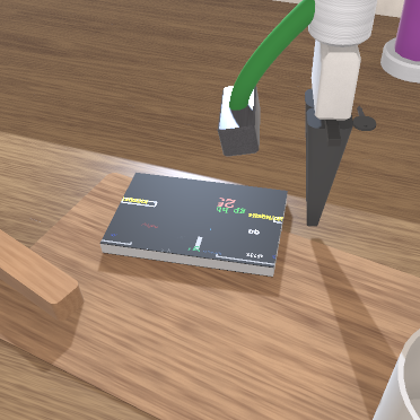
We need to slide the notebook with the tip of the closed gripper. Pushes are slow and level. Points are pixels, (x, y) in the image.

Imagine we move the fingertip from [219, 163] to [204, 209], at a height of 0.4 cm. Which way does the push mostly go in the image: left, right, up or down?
down

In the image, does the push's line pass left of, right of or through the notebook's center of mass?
Through it

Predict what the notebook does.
It slides along with almost no turn.
